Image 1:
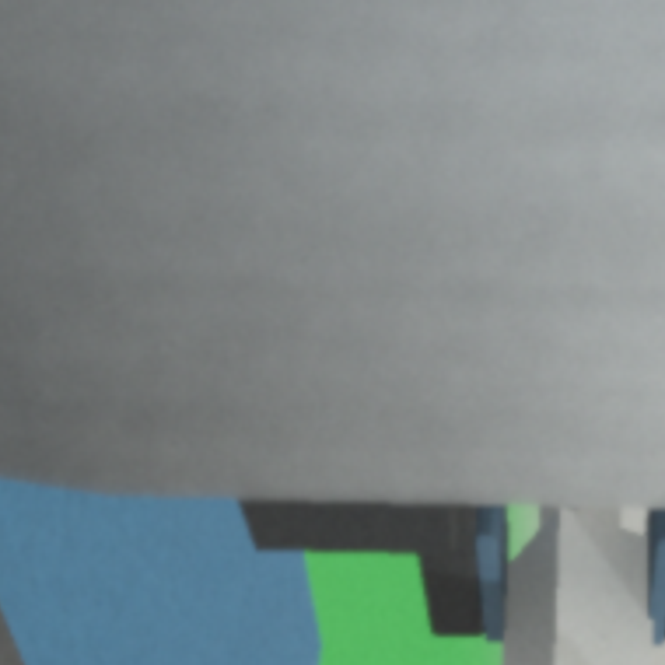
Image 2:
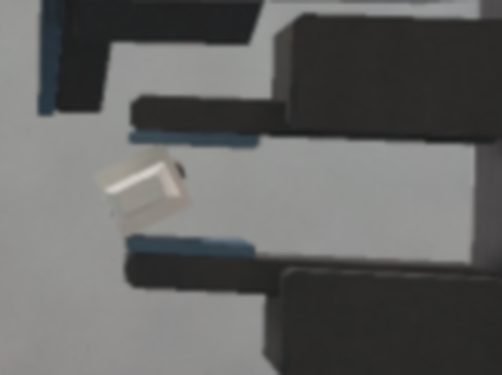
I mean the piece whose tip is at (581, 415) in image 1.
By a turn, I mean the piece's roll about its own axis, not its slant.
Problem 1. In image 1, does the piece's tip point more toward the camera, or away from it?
Away
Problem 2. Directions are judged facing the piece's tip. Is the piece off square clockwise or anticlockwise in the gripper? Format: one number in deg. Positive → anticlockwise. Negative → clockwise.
28
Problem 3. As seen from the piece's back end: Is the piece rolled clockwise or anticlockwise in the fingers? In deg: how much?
28 degrees clockwise
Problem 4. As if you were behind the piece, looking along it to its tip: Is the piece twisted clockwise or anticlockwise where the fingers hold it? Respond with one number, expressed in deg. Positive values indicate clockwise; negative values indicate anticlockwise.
28
